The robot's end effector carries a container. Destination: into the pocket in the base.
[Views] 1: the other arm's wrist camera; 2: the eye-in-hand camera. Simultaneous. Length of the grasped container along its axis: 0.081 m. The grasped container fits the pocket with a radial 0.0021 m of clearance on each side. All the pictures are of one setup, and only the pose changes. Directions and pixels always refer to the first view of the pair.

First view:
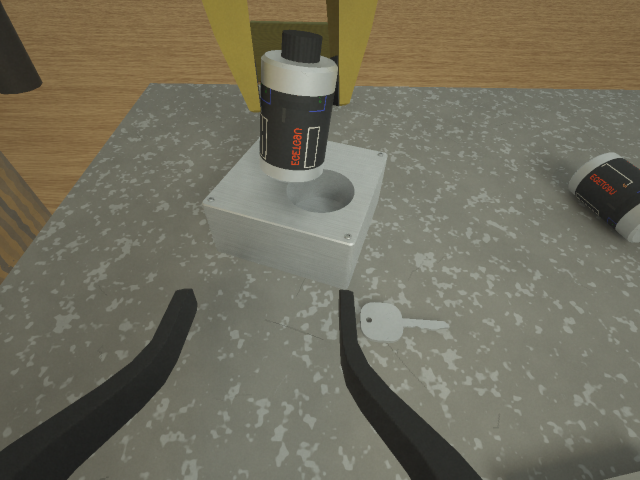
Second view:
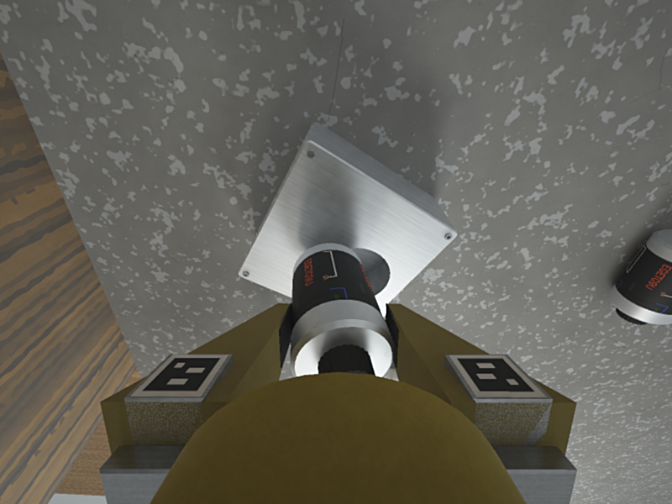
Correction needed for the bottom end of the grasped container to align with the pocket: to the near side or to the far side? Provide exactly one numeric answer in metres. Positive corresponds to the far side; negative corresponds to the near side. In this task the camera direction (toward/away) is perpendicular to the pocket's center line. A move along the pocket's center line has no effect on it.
-0.009
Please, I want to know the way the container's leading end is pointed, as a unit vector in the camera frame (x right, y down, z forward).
[-0.13, 0.77, 0.63]

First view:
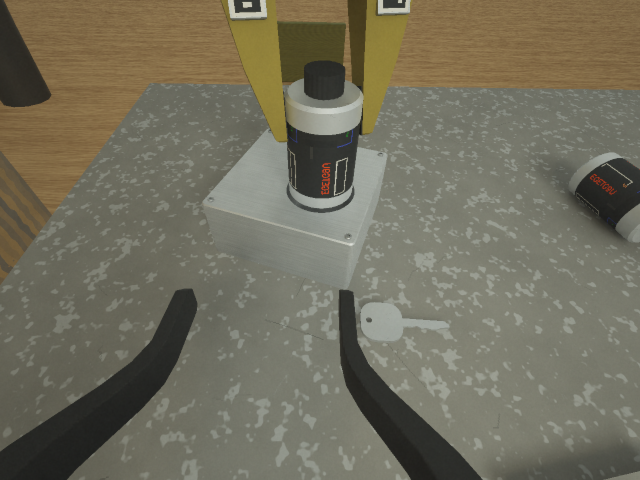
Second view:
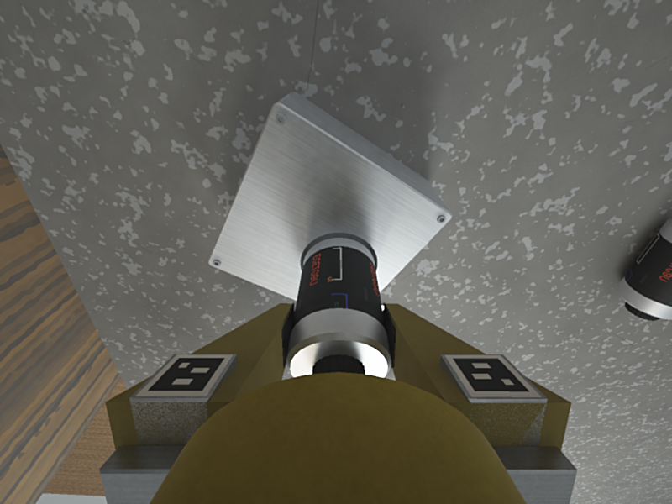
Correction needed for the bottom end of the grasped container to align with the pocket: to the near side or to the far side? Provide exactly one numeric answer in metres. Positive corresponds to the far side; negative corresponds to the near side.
0.000
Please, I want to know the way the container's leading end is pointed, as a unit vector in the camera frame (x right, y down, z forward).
[-0.03, 0.67, 0.74]

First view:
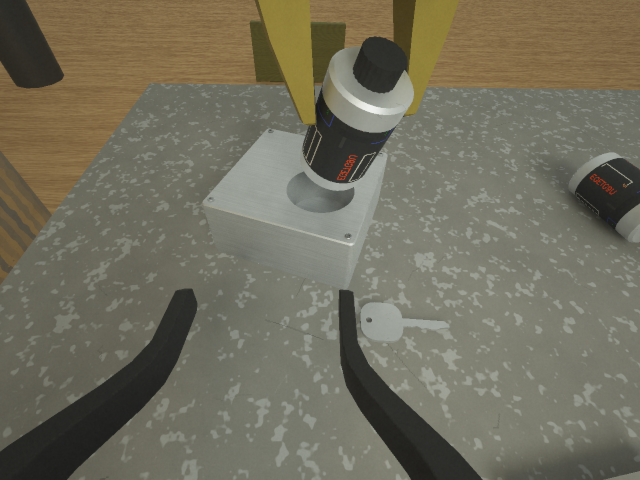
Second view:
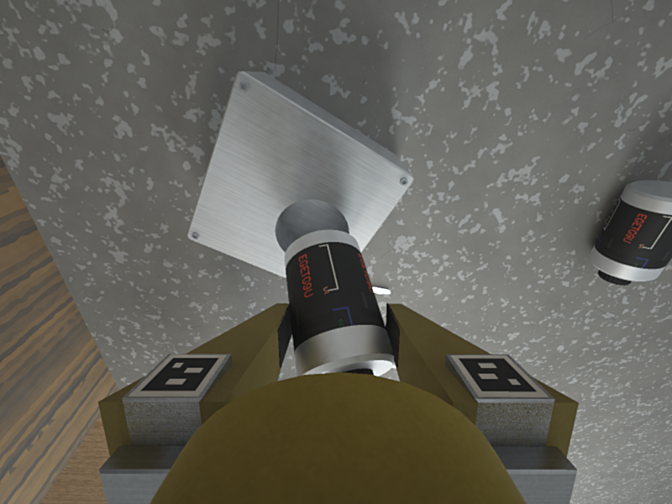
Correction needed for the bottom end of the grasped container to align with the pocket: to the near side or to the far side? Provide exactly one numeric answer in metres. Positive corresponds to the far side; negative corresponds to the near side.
-0.001
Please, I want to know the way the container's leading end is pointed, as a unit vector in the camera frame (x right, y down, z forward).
[-0.26, 0.40, 0.88]

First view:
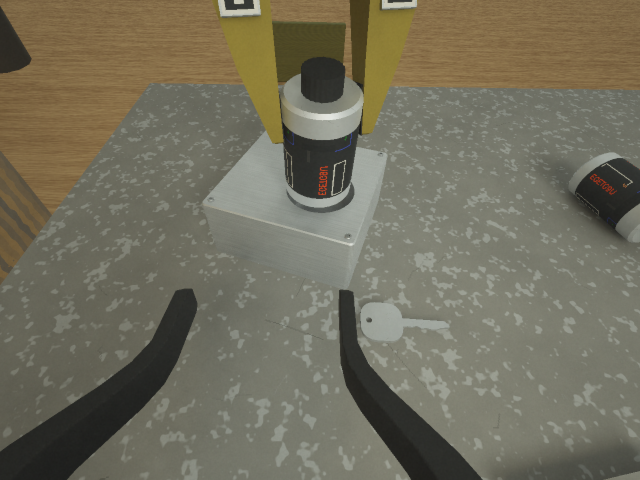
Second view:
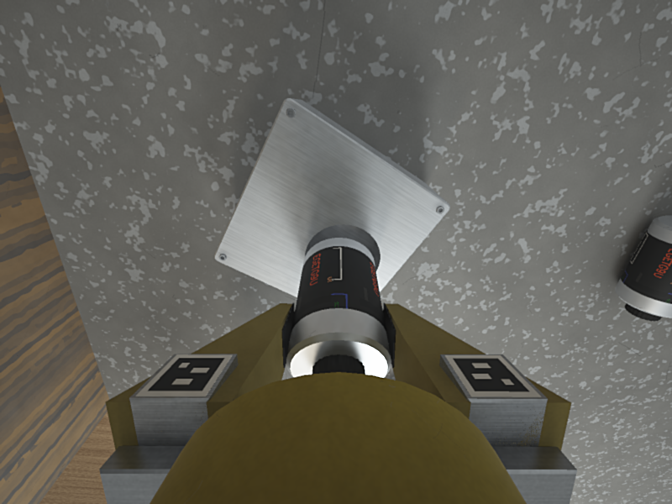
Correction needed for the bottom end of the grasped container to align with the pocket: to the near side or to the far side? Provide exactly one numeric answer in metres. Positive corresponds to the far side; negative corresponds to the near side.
0.002
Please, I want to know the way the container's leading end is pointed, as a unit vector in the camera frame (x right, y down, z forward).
[-0.04, 0.57, 0.82]

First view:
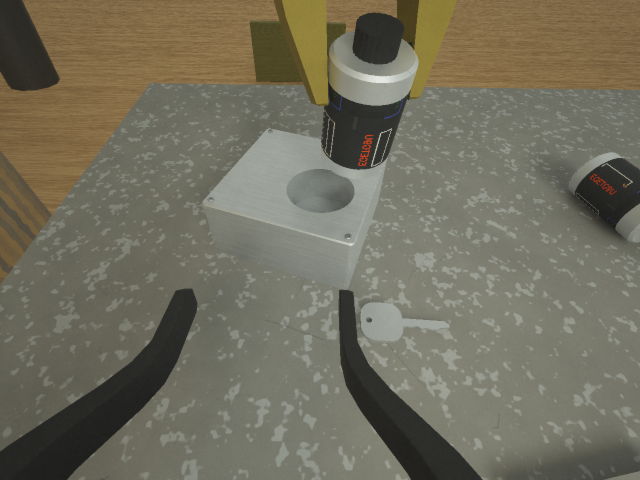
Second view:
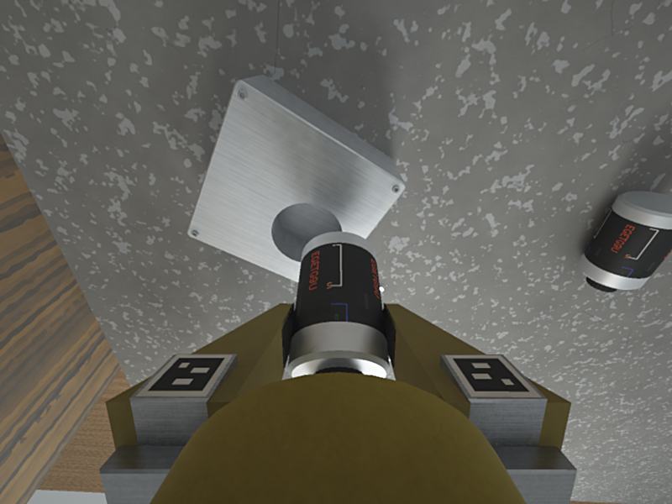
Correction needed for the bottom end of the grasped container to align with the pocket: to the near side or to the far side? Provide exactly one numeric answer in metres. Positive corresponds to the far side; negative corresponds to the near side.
-0.007
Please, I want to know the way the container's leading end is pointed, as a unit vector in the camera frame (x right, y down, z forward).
[-0.07, 0.51, 0.86]
